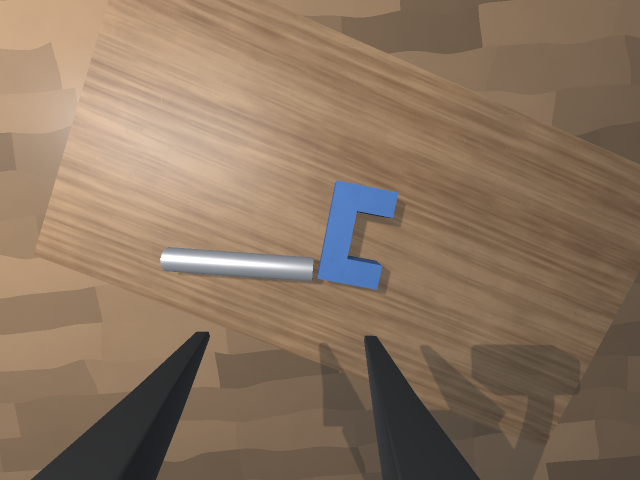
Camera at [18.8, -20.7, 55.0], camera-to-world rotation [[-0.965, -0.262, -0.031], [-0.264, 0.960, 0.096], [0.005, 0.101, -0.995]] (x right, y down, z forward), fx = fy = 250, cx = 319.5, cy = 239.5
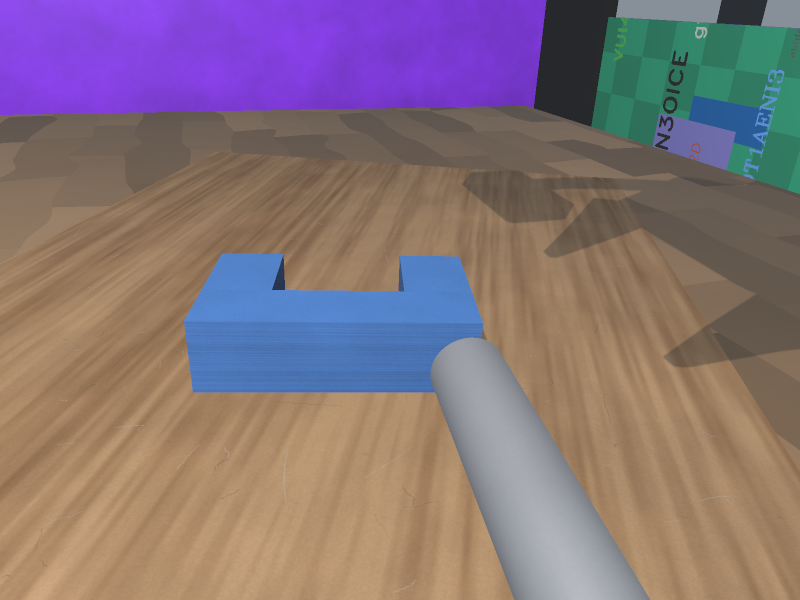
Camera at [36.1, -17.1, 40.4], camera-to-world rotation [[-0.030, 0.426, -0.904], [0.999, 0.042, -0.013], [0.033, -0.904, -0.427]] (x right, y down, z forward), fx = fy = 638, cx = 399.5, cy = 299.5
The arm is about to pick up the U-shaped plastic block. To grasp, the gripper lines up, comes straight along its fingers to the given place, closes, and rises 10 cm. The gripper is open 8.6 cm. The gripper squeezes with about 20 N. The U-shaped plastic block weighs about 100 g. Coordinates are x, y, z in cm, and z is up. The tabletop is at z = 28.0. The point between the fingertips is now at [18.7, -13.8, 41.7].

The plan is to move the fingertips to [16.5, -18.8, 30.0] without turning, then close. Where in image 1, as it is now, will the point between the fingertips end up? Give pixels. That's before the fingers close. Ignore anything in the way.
[336, 239]

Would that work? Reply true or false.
true

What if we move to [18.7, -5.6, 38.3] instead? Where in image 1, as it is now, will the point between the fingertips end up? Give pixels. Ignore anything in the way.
[264, 417]

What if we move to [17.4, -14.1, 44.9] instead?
[308, 373]
